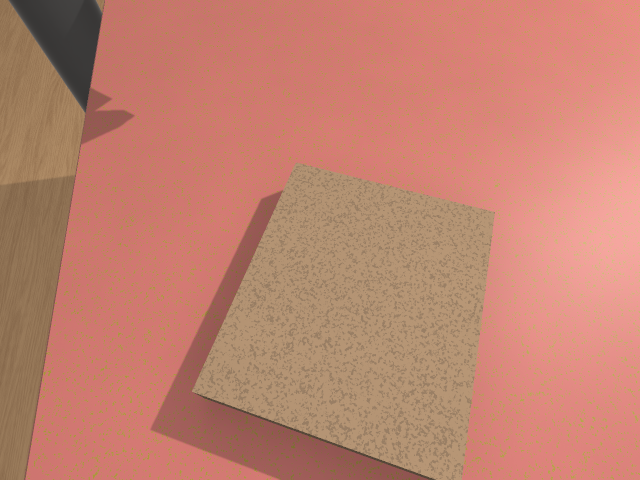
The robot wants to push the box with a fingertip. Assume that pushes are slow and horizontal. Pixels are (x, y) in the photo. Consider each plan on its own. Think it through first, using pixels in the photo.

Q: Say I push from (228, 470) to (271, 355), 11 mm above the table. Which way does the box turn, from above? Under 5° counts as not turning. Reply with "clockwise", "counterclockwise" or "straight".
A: Center of mass: (359, 299)
Looking along the push, its line passes 37 mm left of the center of mass.
Pushing on the left turns it clockwise.
Answer: clockwise

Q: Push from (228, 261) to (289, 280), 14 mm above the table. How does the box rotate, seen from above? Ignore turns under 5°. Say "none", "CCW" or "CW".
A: Center of mass: (359, 299)
Looking along the push, its line passes 2 mm right of the center of mass.
That leaves almost no lever to turn it.
Answer: none

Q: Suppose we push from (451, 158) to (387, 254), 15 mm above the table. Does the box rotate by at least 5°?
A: Center of mass: (359, 299)
Looking along the push, its line passes 1 mm right of the center of mass.
That leaves almost no lever to turn it.
Answer: No.

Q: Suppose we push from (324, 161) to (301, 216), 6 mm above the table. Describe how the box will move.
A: Center of mass: (359, 299)
Looking along the push, its line passes 52 mm right of the center of mass.
Pushing on the right turns it counterclockwise.
Answer: It slides, and turns counterclockwise by about 15° (seen from above).
